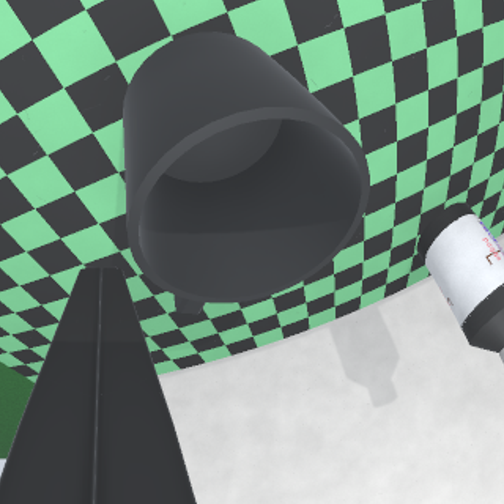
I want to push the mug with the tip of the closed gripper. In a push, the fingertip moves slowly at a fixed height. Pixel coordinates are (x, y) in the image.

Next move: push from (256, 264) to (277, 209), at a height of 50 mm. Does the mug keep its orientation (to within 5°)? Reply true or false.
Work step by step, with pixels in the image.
In the image, it goes mostly up.
The center of mass is at (220, 161). Projected to the push's height, it's at (229, 185).
The push's line passes right of the center of mass.
Pushing up, right of the center of mass, turns it counterclockwise.
Answer: false
